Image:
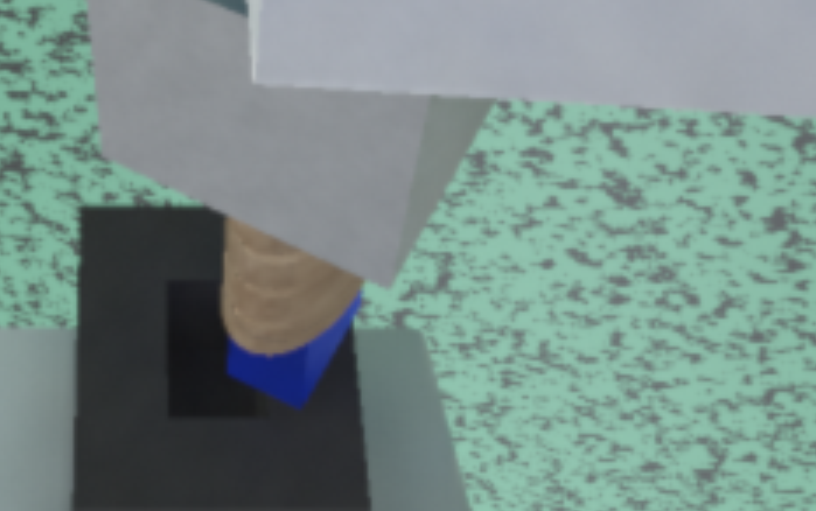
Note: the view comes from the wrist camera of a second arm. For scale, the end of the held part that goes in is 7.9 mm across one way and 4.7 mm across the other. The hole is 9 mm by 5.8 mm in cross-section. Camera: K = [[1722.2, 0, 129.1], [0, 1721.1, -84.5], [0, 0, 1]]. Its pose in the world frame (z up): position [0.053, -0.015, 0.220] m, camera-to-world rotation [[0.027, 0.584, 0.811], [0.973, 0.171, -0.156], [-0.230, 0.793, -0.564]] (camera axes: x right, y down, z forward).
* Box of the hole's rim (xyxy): [165, 280, 269, 418]
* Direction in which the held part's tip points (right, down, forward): [0.01, 0.72, 0.69]
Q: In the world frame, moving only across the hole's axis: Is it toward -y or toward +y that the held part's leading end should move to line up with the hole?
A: -y
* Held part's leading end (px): (294, 343)
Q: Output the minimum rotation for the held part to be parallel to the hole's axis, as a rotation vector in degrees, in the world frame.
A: [0, 4, -1]
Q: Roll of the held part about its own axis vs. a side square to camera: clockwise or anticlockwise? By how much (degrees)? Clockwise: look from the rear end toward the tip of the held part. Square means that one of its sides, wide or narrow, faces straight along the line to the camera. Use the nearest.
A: 21° clockwise
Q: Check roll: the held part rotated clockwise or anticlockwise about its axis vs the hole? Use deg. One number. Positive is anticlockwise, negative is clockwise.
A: -30
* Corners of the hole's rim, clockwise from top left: (165, 280), (261, 280), (269, 418), (167, 418)
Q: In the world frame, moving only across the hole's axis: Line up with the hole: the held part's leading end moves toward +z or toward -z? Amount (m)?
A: 0.0009 m +z
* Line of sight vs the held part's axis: 32°
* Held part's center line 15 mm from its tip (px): (311, 188)
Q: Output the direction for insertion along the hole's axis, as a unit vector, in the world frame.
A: [0.99, 0.00, 0.12]
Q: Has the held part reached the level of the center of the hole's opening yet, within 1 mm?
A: Yes
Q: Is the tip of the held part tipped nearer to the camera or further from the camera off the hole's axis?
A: Nearer
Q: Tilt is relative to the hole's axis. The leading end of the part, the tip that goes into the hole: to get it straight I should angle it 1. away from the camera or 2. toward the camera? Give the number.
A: 1
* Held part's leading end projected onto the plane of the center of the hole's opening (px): (293, 349)
